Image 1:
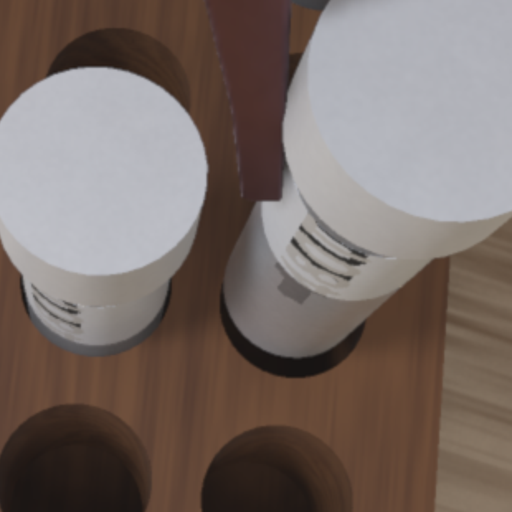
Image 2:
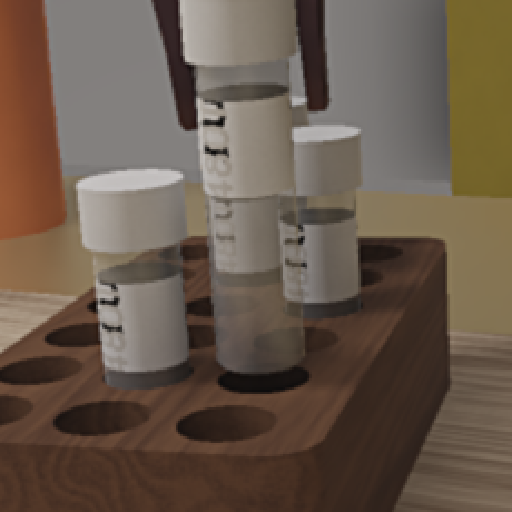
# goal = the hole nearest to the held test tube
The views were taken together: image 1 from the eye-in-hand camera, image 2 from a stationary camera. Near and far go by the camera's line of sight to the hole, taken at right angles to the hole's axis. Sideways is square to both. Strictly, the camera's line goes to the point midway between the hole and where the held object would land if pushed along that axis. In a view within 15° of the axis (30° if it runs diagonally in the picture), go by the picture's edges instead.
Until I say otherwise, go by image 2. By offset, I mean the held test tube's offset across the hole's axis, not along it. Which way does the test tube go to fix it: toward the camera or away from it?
Toward the camera, 1 mm.
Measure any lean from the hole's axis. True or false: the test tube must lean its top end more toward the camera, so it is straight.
False
